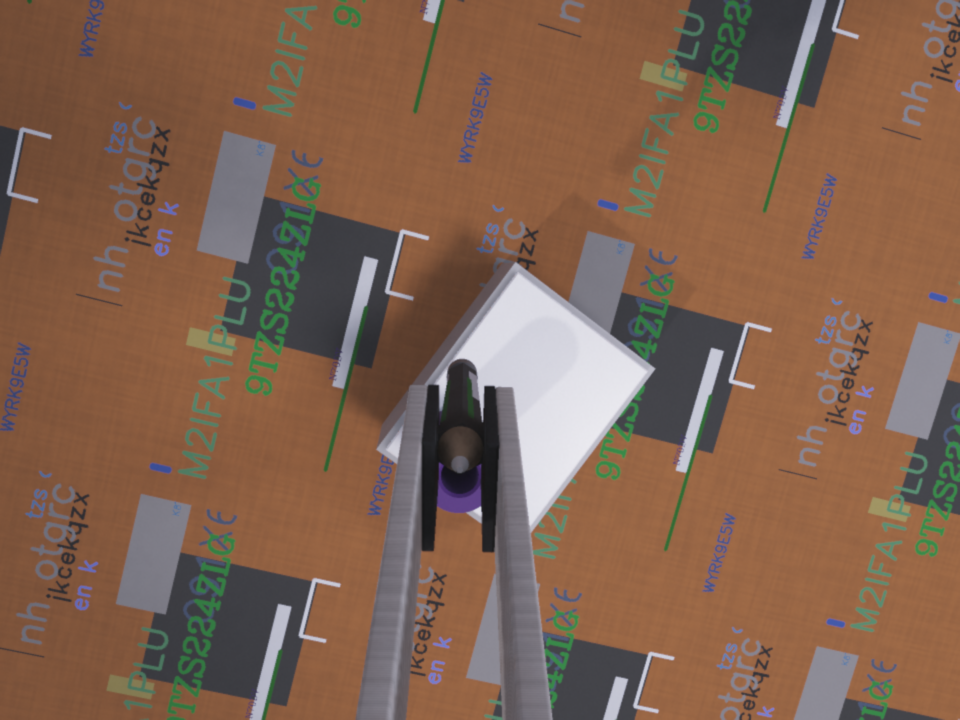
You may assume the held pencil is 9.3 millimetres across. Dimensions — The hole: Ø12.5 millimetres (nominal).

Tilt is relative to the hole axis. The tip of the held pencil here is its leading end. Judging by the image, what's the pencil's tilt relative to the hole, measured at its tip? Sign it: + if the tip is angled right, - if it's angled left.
3.4°
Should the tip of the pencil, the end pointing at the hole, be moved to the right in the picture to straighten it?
No
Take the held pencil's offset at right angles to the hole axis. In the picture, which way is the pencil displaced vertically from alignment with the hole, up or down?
Up
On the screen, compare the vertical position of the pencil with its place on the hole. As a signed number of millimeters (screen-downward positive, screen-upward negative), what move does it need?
+35.1 mm
